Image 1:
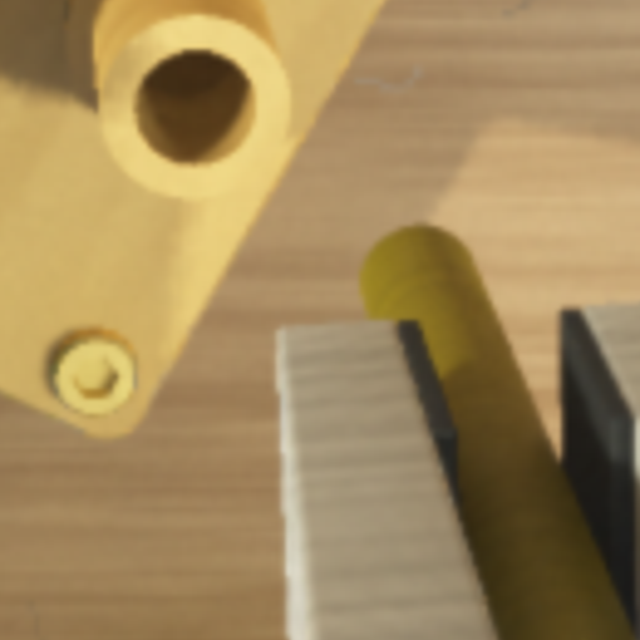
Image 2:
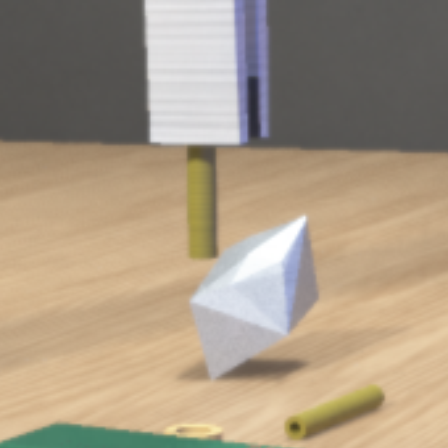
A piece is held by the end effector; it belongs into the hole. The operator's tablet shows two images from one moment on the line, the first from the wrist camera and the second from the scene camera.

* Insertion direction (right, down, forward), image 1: [-0.12, -0.22, 0.97]
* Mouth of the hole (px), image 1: [195, 107]
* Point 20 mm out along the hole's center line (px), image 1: [213, 200]
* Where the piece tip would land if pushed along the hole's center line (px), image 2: [207, 420]
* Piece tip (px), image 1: [418, 280]
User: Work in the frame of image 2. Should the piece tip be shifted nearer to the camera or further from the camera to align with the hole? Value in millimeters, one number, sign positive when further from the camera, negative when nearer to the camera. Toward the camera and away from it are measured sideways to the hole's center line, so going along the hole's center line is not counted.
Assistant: -10.5
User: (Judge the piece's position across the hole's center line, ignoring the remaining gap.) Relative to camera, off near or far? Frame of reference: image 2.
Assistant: Far
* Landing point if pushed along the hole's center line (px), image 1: [349, 89]
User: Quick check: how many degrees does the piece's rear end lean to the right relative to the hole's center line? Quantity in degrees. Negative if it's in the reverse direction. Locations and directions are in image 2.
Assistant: 0
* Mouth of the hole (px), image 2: [193, 430]
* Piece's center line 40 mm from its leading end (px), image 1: [531, 586]
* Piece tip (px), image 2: [203, 257]
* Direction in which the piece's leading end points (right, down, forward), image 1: [-0.13, -0.23, 0.97]
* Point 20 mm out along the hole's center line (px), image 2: [191, 344]
